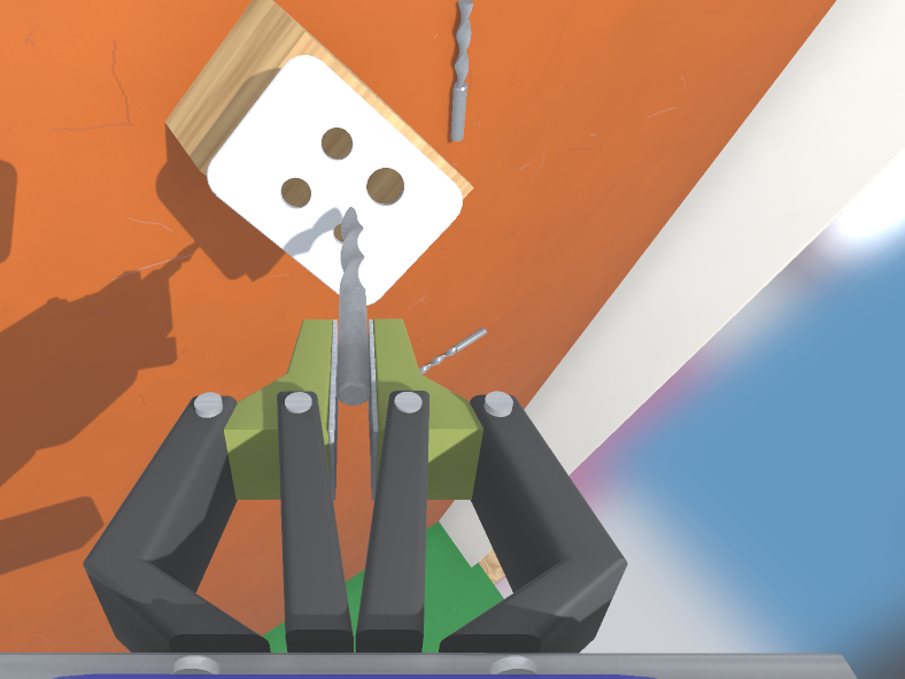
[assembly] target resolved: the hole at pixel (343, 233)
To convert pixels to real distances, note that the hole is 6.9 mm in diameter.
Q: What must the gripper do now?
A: Tilt the held part's rear end 13° toward the top of the picture, pivoting on its leading end. Shift the held part 2.7 mm to the left and 7.3 mm toward the bottom of the picture. Then guide it straight in.
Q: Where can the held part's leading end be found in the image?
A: (352, 216)
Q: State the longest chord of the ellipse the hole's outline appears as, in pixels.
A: 22 px
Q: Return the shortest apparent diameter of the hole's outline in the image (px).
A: 21 px
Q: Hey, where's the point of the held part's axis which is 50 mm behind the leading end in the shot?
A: (352, 313)
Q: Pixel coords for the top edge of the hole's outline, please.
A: (343, 223)
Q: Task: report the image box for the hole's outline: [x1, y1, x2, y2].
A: [333, 223, 354, 244]
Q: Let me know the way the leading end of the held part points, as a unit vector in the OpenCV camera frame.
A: [0.01, -0.57, 0.82]
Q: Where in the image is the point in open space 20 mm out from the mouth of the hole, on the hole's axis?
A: (342, 252)
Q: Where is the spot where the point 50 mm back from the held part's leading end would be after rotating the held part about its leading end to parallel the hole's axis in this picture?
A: (351, 268)
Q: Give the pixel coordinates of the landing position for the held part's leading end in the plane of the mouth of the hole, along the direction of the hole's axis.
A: (352, 211)
